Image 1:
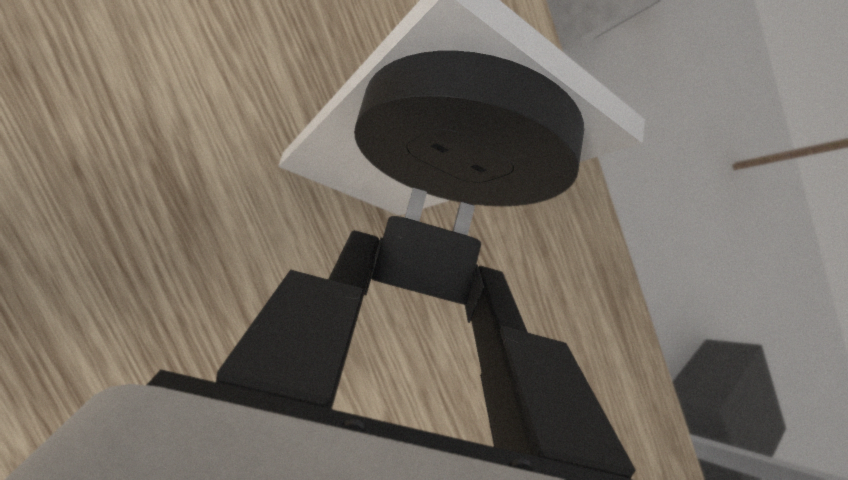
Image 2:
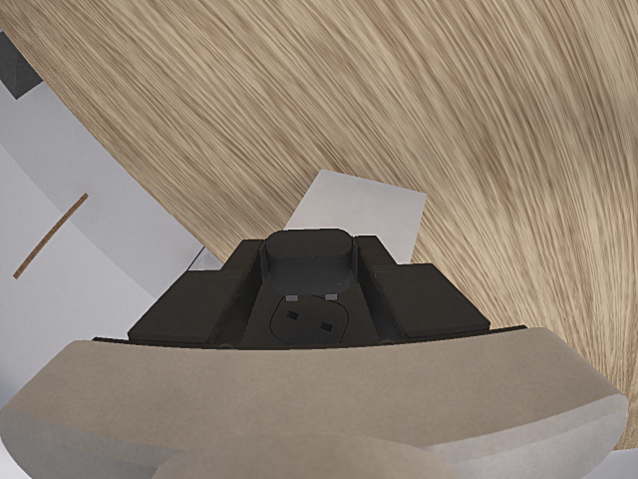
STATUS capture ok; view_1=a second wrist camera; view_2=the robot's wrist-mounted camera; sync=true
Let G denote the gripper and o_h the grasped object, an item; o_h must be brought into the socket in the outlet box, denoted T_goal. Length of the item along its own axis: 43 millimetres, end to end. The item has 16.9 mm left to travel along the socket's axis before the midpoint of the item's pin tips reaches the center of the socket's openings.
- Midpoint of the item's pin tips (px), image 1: [443, 196]
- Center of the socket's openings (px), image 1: [459, 158]
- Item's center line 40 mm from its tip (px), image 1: [420, 284]
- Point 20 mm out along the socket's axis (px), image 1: [450, 200]
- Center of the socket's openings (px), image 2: [309, 320]
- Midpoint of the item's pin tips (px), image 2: [311, 298]
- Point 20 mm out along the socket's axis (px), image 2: [307, 304]
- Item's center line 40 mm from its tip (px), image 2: [309, 247]
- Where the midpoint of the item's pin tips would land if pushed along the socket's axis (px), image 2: [312, 312]
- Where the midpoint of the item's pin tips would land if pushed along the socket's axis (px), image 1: [451, 162]
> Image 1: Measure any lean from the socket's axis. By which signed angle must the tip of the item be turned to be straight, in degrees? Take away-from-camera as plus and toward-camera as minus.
+6°
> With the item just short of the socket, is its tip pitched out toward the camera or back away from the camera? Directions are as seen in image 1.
Out toward the camera
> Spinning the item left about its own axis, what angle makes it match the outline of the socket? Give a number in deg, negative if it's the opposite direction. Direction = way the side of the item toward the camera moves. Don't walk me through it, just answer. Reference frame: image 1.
-24
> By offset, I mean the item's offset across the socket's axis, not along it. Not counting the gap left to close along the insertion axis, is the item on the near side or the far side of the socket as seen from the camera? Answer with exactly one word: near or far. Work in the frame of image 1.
far
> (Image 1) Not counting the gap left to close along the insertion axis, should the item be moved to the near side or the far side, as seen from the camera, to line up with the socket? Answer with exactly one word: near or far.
near
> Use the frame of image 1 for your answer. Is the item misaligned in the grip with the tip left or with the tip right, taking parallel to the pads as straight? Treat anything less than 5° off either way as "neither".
neither
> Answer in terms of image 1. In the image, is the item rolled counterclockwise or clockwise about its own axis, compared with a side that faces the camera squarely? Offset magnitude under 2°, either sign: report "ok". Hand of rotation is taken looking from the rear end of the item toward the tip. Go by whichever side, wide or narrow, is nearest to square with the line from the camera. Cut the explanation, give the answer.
Clockwise
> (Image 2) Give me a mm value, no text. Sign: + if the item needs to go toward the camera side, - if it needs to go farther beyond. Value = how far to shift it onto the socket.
5.6
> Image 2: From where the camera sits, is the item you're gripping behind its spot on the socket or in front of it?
Behind
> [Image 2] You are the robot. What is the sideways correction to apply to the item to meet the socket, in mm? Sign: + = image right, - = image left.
-2.8 mm
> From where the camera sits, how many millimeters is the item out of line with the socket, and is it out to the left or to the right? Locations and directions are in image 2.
2.8 mm, to the right
